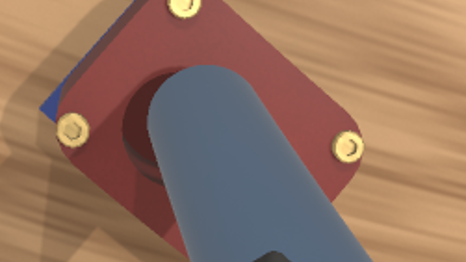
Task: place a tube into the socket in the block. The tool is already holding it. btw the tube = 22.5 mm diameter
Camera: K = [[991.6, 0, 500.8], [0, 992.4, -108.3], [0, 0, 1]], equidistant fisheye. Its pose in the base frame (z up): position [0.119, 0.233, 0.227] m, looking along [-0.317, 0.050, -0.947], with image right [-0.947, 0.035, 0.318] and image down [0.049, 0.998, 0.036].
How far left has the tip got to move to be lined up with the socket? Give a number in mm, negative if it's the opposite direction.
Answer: 3.8

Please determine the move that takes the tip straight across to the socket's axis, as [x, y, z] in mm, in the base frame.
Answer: [4.1, 3.3, 0.7]

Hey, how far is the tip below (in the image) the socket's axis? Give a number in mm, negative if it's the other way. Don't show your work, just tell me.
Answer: -3.6

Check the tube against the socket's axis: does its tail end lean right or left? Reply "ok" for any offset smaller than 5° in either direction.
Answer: ok

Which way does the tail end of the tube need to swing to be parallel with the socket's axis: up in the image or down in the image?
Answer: up

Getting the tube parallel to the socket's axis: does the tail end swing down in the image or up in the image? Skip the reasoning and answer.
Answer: up
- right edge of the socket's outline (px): (239, 129)
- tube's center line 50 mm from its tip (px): (262, 236)
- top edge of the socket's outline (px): (179, 71)
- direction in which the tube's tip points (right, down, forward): [-0.43, -0.13, 0.89]

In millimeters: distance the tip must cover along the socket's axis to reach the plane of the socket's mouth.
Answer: Can't tell exactly from nearly end-on: probably 6 to 28 mm. A look from the side would settle it.
